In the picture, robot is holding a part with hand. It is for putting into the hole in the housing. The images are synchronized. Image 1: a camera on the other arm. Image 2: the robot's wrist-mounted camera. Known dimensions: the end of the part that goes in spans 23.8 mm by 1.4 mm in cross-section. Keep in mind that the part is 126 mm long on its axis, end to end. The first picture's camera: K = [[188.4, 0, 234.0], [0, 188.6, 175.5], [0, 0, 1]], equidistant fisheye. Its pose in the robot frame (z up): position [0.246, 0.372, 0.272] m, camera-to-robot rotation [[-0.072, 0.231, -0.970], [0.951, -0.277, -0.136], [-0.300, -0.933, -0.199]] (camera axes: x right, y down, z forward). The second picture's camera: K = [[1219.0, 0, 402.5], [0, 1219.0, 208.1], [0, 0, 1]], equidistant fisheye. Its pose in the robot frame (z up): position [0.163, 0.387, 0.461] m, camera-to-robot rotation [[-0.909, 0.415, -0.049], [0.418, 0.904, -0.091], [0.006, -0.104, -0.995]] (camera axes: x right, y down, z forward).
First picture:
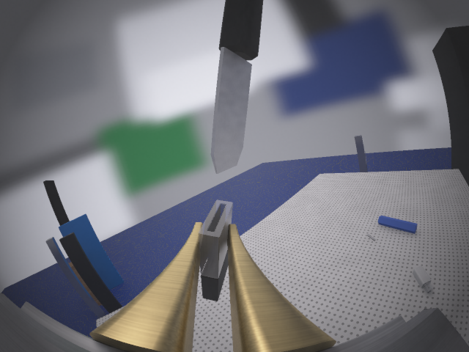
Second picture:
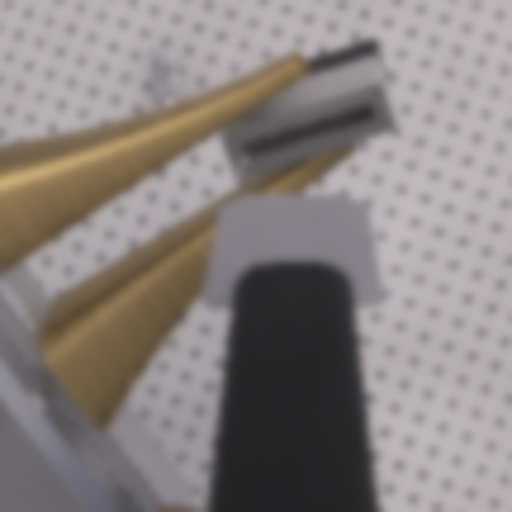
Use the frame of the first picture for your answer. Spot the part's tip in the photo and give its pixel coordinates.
(227, 169)
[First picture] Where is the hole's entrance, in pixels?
(217, 215)
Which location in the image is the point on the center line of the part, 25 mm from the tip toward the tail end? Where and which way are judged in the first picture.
(233, 108)
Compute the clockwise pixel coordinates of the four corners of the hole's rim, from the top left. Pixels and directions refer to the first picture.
(220, 203), (226, 204), (213, 231), (207, 230)
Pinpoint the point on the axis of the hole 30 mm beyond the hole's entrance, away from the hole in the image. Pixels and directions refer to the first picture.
(220, 156)
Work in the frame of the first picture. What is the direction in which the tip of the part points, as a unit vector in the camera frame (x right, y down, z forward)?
[-0.10, 0.94, 0.33]
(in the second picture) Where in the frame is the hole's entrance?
(308, 132)
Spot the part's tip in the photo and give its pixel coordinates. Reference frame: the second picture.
(294, 196)
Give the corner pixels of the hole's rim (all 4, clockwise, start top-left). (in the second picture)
(241, 145), (371, 103), (376, 118), (246, 160)
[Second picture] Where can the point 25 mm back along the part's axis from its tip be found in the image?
(293, 247)
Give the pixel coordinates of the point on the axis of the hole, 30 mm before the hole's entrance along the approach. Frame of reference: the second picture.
(303, 175)
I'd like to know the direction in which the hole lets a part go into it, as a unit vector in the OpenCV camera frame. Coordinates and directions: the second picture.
[-0.05, -0.29, 0.95]
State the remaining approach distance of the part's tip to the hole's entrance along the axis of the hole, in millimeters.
25.8 mm
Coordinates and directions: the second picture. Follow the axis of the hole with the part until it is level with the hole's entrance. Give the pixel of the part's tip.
(299, 156)
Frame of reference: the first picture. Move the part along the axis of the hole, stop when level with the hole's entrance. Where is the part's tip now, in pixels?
(224, 220)
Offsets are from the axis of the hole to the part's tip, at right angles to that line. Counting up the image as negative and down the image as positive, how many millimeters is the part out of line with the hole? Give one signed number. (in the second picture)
+4.7 mm
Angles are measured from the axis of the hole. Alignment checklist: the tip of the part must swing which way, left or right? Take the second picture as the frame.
right
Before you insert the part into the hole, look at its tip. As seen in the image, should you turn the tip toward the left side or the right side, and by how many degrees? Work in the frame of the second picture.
The right side, 2 degrees
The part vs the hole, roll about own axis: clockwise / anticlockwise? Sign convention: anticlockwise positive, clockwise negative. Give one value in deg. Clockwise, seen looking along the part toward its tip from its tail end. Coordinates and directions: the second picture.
-18
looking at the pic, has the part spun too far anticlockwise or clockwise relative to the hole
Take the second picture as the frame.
clockwise
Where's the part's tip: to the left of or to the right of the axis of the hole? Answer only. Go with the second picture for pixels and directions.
Left
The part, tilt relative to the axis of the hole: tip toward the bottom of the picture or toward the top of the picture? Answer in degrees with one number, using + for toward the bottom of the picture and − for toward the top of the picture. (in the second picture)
-1
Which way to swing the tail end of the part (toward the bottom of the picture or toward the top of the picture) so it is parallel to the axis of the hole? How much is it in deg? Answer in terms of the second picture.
1° up
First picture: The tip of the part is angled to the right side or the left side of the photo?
It is angled to the left side.
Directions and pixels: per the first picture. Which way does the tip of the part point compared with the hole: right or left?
Left
